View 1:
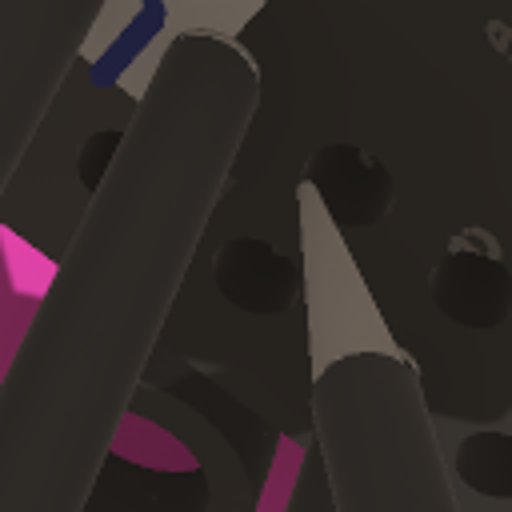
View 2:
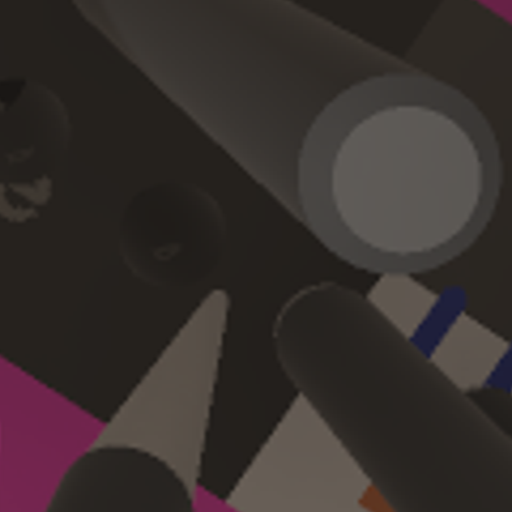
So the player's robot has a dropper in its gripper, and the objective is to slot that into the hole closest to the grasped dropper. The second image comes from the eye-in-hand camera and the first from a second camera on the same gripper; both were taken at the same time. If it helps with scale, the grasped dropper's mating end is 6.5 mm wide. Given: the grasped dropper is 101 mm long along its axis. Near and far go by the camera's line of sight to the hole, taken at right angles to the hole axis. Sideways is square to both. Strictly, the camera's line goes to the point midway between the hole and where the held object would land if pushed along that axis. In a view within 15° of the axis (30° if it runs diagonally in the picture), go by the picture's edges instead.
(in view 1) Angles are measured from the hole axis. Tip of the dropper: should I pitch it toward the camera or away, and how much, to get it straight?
Toward, 14°
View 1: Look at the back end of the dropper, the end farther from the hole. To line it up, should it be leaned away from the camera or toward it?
Away
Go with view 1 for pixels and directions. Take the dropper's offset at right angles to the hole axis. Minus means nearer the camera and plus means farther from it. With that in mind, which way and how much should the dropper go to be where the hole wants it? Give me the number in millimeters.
+2 mm
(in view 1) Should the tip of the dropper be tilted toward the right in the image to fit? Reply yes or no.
yes
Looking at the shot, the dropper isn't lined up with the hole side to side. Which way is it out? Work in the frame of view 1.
Left
